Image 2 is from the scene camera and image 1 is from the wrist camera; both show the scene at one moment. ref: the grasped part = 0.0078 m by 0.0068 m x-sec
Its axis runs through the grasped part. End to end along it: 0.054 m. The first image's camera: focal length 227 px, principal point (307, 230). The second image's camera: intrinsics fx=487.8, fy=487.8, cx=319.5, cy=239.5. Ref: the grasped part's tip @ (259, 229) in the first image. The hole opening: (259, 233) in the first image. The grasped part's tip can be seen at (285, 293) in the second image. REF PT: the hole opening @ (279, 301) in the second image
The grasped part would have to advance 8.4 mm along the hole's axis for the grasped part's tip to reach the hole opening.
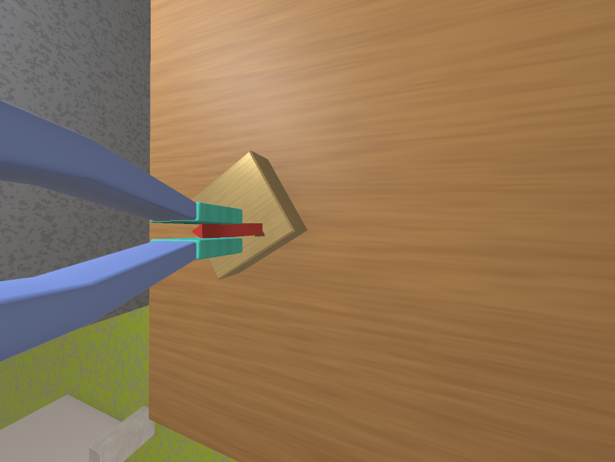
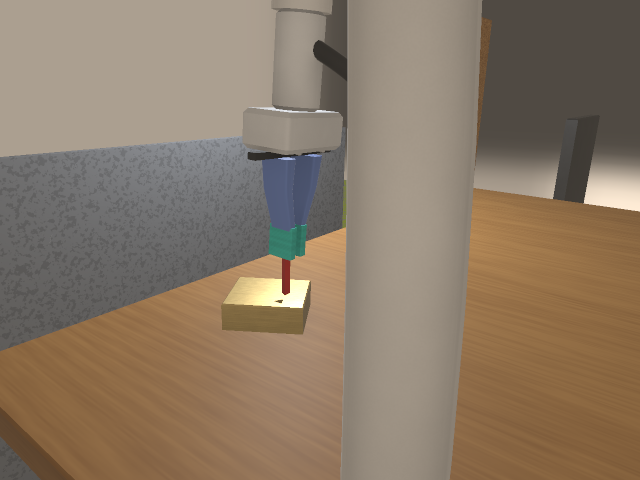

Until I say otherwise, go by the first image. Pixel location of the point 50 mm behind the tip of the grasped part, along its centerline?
(205, 231)

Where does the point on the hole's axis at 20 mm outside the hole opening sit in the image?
(243, 234)

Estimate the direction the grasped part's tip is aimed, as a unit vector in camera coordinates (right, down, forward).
[0.33, -0.03, 0.94]

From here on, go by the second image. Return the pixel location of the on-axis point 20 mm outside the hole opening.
(279, 282)

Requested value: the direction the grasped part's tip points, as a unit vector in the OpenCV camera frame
[-0.03, 0.95, 0.30]

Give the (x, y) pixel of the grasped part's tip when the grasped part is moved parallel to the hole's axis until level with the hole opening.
(285, 301)

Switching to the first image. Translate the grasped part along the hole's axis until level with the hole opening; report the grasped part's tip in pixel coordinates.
(265, 228)

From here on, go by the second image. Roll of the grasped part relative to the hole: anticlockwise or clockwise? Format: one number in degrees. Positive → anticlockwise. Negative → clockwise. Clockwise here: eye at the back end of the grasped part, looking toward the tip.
-30

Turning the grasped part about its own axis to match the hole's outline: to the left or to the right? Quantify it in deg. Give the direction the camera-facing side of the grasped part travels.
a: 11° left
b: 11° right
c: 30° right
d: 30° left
c

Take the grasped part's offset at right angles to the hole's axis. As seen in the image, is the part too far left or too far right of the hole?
Too far right

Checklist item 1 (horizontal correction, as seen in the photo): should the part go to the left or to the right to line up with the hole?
Left
